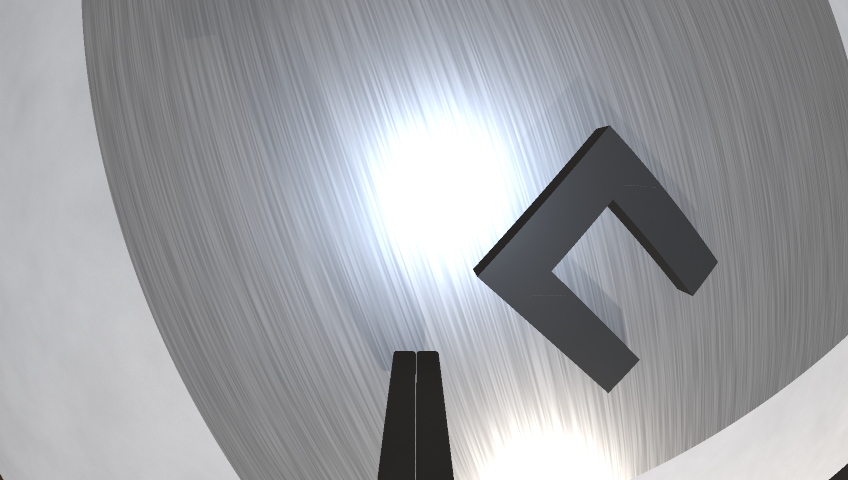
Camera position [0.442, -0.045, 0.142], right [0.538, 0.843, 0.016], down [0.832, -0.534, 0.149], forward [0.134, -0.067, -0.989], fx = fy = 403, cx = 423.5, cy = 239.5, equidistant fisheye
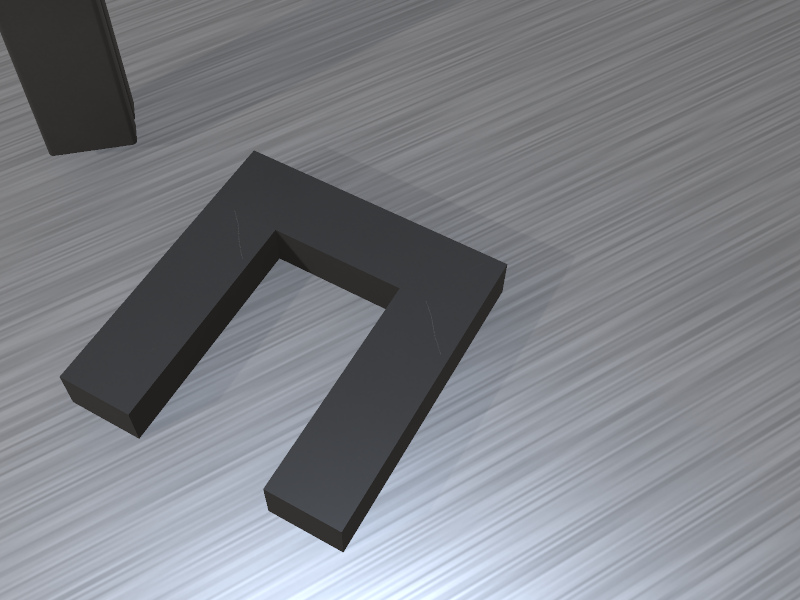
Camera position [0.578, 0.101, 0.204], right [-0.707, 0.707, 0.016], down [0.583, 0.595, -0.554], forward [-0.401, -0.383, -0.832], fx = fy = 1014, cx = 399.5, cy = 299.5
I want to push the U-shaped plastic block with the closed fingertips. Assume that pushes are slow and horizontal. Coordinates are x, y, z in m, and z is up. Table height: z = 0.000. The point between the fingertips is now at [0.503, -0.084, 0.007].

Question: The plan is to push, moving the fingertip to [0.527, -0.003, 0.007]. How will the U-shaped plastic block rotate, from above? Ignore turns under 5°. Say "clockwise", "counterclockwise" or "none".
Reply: counterclockwise
